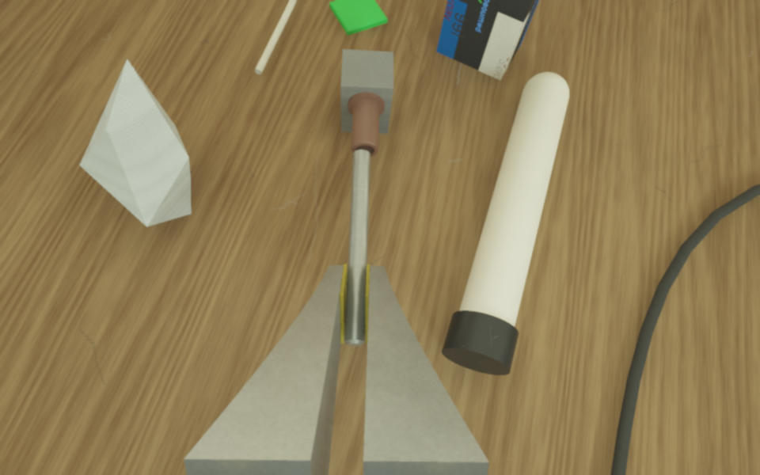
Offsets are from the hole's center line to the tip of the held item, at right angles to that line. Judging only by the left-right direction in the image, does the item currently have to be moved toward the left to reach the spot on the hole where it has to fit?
No
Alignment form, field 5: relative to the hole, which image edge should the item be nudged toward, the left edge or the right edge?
Right edge
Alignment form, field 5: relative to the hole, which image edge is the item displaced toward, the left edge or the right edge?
Left edge
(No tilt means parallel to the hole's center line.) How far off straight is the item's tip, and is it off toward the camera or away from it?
3°, toward the camera
